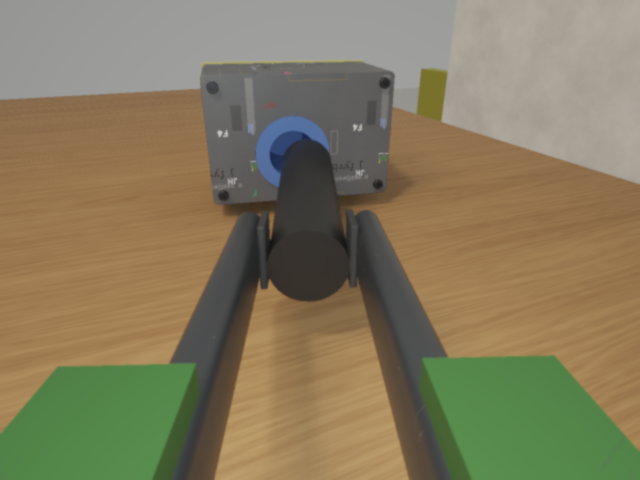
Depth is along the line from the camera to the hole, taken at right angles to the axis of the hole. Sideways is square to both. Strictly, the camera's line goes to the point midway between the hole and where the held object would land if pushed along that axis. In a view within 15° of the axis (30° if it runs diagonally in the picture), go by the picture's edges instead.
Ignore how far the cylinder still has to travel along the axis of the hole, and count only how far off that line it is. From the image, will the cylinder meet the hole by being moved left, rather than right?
Yes
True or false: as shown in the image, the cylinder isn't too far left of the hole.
True
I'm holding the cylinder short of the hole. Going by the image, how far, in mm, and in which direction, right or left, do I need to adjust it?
3.7 mm, left
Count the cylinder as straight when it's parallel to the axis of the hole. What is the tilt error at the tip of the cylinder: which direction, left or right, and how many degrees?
Right, 9°
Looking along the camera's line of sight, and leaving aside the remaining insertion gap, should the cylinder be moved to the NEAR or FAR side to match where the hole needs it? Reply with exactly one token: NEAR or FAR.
NEAR
